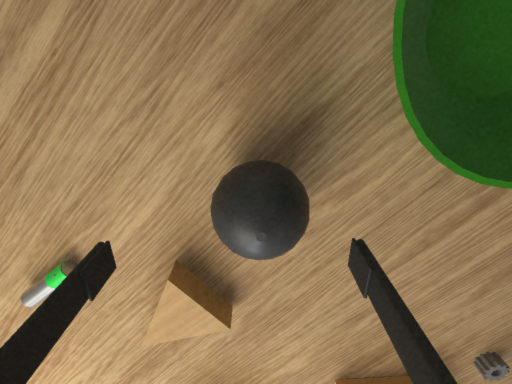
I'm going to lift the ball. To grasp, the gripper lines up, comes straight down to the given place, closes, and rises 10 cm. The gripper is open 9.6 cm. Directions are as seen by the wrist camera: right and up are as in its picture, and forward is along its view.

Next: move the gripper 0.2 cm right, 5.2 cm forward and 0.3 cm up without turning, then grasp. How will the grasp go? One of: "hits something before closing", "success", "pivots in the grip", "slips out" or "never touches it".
success

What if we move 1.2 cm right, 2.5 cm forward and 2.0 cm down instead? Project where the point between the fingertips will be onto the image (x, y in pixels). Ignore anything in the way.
(260, 282)

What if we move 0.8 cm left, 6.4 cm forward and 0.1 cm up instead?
(228, 229)

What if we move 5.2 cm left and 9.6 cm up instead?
(104, 18)

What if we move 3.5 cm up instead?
(231, 167)

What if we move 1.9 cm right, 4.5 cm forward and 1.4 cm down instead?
(270, 260)

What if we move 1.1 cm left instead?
(204, 252)
